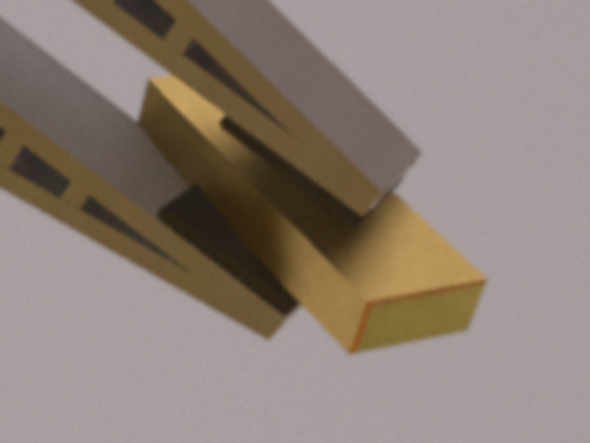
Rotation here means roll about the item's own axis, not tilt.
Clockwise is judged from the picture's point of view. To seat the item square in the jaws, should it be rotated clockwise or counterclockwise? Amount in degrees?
Clockwise, 19°
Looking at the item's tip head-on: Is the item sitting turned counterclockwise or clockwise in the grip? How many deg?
Counterclockwise, 19°
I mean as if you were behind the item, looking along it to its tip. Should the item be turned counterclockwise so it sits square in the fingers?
Yes
